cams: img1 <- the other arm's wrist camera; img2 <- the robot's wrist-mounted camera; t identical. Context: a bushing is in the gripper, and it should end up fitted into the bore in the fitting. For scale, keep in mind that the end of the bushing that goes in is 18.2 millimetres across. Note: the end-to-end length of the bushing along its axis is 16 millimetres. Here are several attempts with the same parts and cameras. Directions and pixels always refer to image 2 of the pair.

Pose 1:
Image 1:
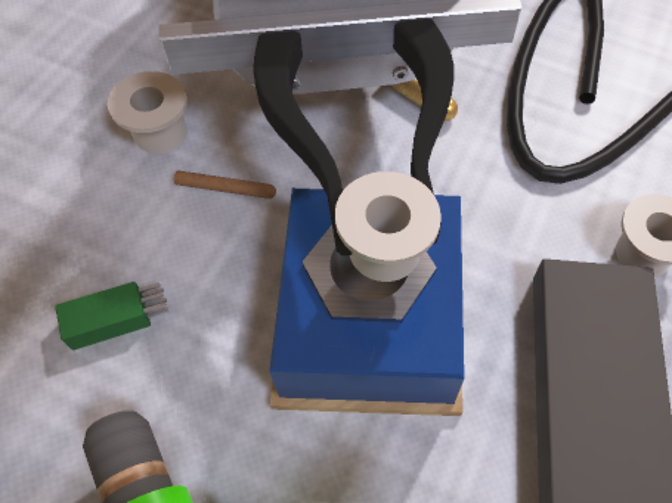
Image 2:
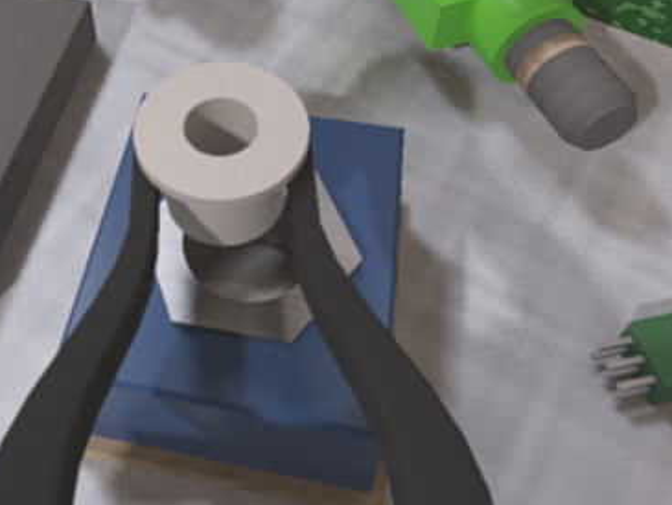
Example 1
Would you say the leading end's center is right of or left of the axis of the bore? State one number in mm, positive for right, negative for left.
-3.6
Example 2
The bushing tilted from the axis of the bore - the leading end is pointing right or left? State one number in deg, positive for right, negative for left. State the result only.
+1
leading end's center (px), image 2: [224, 193]
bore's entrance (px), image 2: [248, 240]

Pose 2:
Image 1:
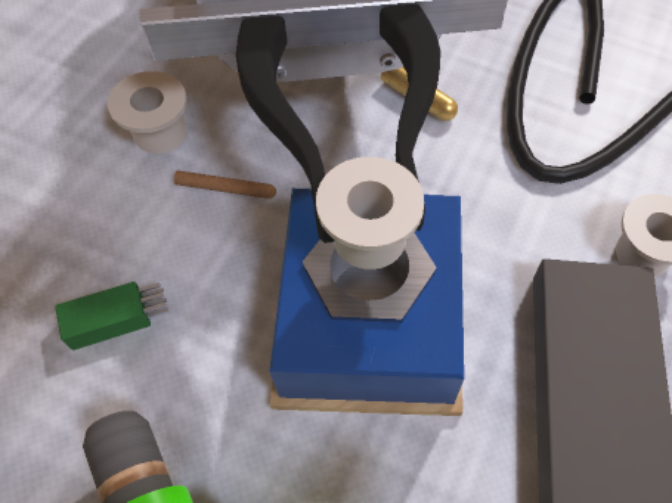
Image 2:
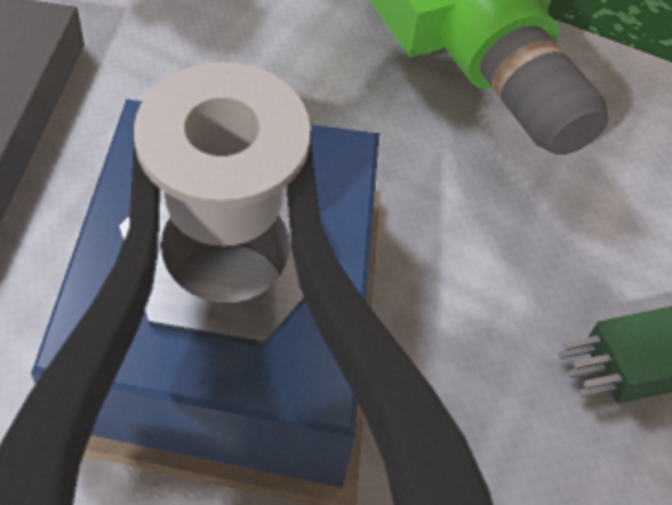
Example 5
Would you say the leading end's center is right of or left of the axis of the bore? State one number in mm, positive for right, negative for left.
0.0
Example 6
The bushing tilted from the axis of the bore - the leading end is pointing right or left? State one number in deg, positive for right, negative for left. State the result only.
0
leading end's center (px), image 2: [223, 193]
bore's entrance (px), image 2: [224, 242]

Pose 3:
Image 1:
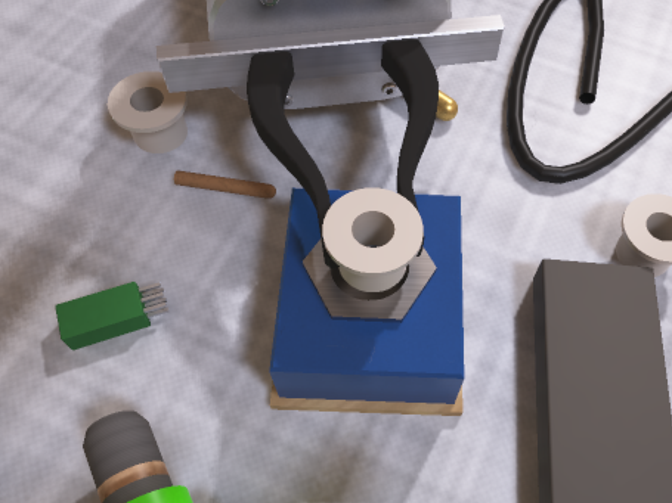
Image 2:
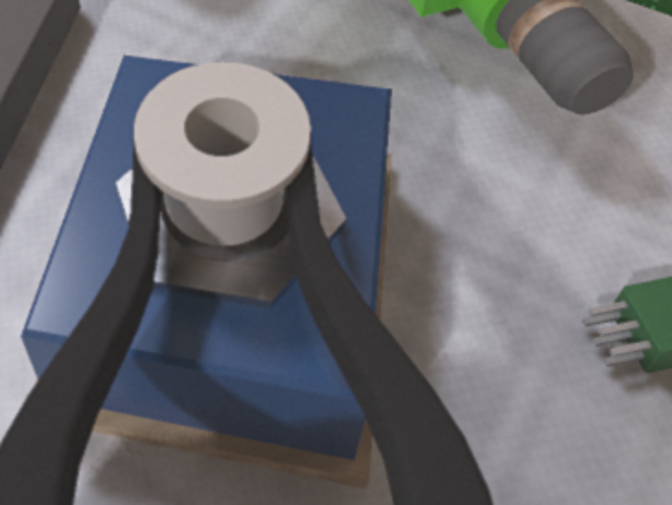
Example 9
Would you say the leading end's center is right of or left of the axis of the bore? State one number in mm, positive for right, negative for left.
-0.7
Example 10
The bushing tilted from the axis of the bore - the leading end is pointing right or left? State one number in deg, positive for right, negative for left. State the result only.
0
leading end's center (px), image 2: [223, 193]
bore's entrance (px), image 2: [228, 200]

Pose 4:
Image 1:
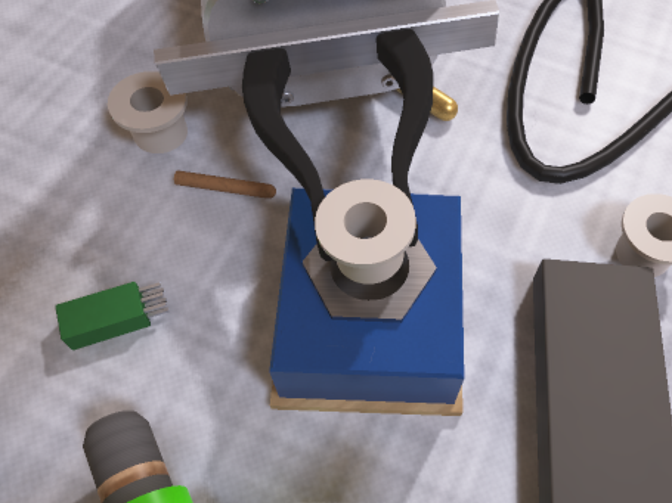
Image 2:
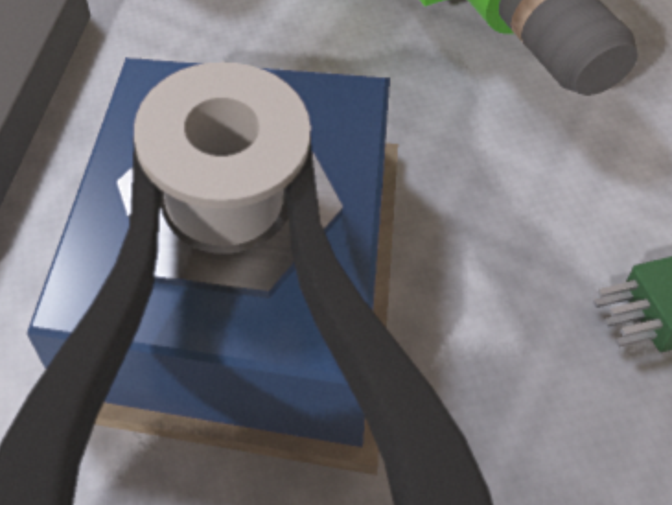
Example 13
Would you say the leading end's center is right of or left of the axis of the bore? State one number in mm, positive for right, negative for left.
-0.5
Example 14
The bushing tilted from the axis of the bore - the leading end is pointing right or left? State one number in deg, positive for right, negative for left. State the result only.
-4
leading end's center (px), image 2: [223, 193]
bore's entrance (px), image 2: [226, 193]

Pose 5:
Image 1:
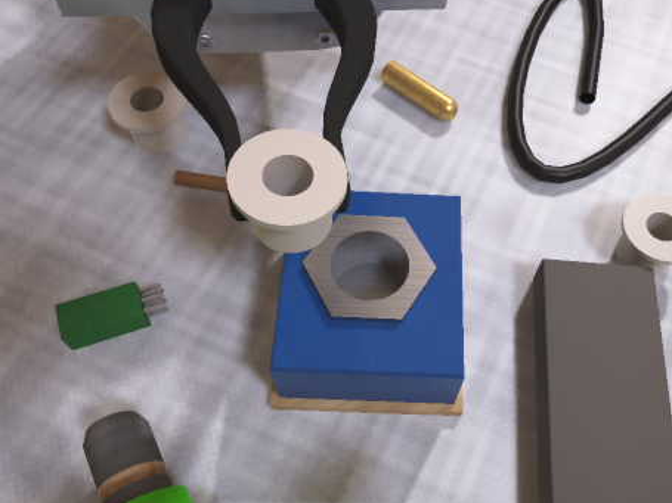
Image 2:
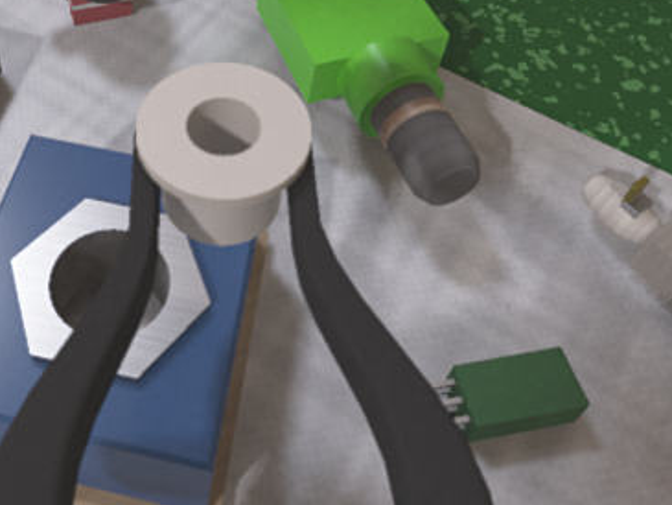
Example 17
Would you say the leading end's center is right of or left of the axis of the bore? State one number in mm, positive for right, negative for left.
+18.0
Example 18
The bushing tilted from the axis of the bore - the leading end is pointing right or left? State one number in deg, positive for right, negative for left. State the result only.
+2
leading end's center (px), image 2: [221, 193]
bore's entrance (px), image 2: [109, 281]

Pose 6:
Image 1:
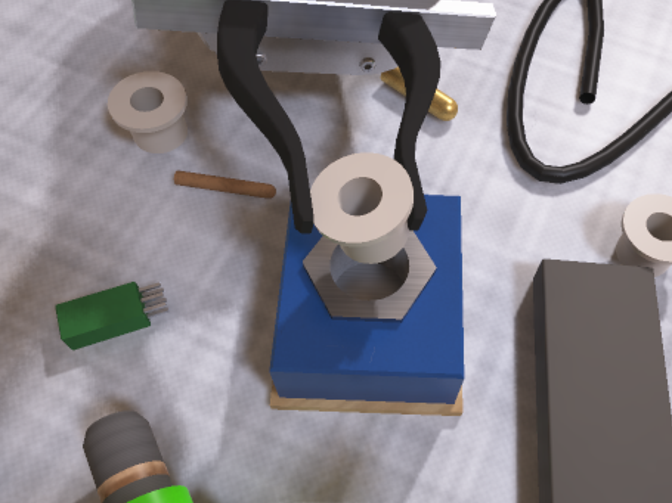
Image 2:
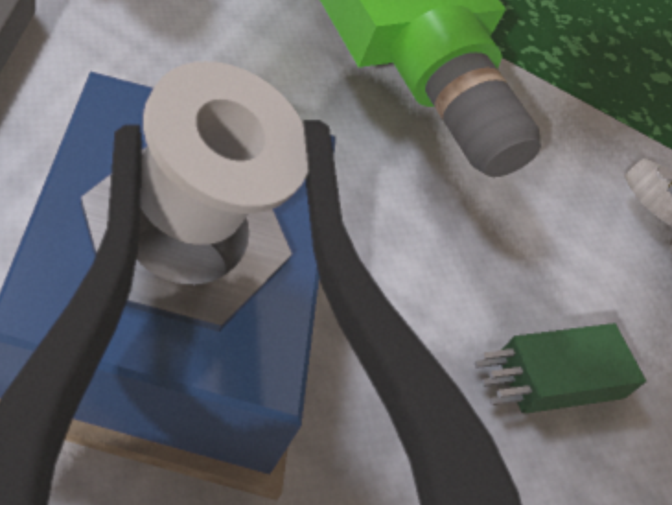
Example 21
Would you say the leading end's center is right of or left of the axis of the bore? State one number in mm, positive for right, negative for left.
-0.8
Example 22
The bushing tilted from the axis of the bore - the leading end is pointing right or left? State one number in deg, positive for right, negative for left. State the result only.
-12
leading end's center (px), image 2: [190, 190]
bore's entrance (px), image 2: [186, 225]
